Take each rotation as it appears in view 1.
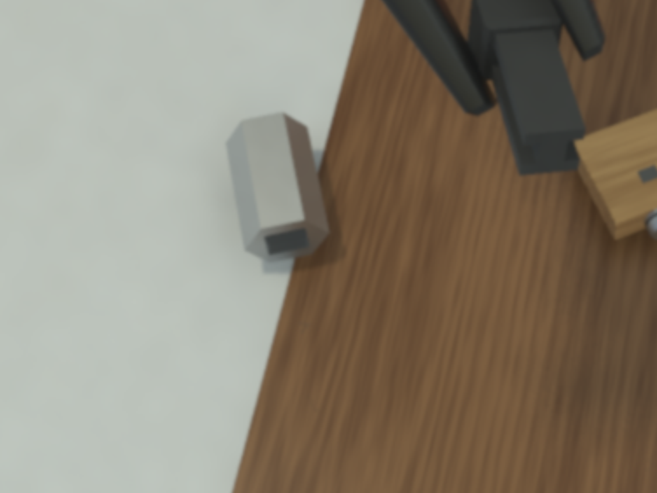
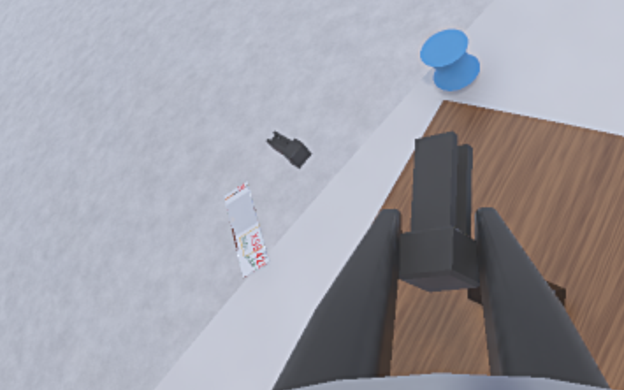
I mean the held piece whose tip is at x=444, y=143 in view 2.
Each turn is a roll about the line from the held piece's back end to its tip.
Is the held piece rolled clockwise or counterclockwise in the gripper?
clockwise
